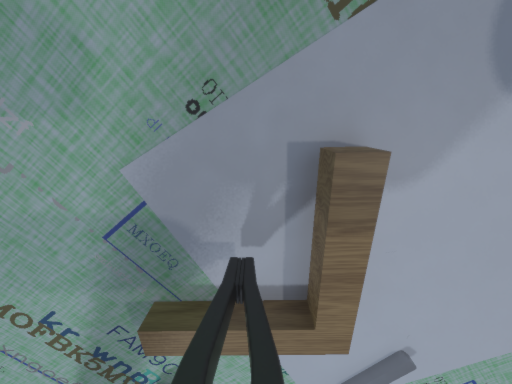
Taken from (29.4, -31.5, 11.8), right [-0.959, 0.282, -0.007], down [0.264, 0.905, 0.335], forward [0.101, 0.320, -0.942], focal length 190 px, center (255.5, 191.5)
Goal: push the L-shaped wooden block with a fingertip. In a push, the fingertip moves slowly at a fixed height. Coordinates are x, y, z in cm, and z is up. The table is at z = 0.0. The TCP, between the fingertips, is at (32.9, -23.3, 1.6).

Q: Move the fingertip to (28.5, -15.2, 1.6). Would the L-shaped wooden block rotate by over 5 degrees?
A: No.
